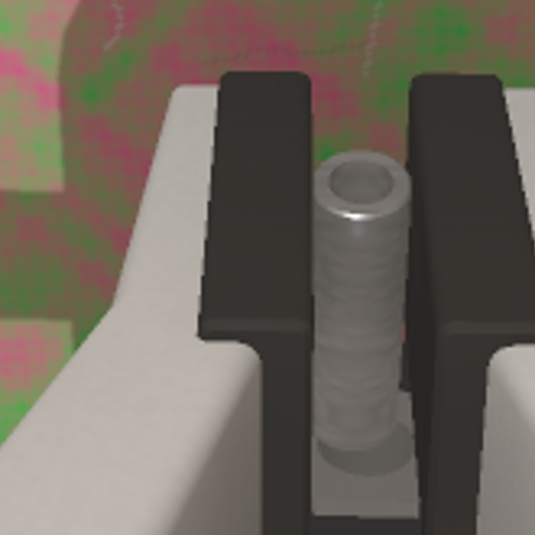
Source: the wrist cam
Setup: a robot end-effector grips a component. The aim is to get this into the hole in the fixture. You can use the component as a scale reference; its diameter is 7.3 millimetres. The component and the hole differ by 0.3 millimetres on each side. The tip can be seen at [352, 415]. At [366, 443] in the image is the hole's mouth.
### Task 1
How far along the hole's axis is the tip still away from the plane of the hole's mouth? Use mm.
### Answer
2 mm
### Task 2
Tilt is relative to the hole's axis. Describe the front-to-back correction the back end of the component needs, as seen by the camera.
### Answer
Leaning away from the camera
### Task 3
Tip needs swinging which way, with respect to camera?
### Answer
Toward the camera.
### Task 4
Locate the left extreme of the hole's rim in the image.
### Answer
[317, 441]
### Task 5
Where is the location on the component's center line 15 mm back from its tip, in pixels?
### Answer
[357, 284]
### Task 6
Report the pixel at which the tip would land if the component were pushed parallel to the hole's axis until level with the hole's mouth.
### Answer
[351, 438]
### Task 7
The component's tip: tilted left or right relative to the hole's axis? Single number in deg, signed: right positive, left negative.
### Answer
0
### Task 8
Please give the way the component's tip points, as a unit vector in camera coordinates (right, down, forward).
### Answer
[0.00, 0.78, 0.63]
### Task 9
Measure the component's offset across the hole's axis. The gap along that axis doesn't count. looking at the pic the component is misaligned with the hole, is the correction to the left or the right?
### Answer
to the right
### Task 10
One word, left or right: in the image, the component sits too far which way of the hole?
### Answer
left
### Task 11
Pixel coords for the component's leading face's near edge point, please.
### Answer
[350, 451]
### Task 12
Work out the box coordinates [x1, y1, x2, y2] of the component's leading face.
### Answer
[307, 381, 397, 450]
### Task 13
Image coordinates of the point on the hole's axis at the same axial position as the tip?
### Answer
[367, 420]
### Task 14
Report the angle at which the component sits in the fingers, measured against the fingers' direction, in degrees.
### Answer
79
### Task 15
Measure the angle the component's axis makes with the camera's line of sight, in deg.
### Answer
41
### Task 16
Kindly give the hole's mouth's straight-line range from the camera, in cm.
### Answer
15.1 cm
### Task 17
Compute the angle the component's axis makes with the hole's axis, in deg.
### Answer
11
